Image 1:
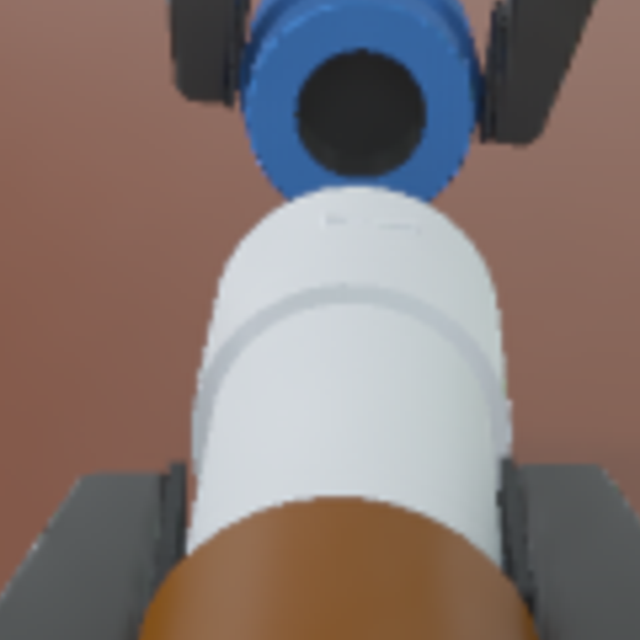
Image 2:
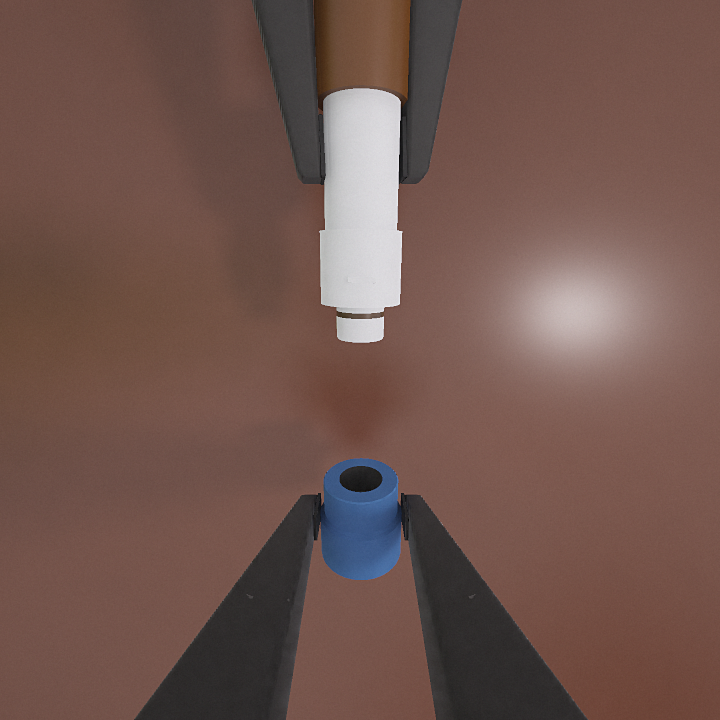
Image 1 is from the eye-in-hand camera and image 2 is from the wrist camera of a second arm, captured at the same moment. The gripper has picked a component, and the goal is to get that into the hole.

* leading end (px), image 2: (360, 337)
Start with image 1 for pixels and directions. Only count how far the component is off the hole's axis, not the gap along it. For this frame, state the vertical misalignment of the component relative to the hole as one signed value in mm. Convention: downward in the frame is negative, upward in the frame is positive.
-2.1 mm
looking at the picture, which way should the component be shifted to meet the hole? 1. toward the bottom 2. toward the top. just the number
2
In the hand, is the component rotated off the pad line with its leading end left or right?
right
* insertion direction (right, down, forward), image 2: [0.00, 0.95, 0.32]
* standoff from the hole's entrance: 47.1 mm
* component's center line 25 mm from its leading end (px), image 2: (360, 249)
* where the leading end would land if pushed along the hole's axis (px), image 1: (358, 133)
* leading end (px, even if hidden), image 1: (358, 274)
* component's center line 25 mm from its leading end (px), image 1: (352, 407)
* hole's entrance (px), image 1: (360, 114)
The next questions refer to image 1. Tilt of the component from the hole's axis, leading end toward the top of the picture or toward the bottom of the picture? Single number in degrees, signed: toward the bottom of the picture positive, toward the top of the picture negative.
-4
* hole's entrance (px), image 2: (360, 478)
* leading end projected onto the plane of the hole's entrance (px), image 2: (360, 474)
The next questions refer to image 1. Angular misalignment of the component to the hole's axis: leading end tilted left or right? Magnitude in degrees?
right, 1°
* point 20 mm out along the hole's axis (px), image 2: (360, 423)
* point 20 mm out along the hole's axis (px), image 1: (361, 164)
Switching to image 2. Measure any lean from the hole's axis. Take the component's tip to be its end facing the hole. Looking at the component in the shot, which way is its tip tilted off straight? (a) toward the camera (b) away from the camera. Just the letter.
a
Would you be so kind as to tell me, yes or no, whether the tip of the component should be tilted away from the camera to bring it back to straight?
Yes
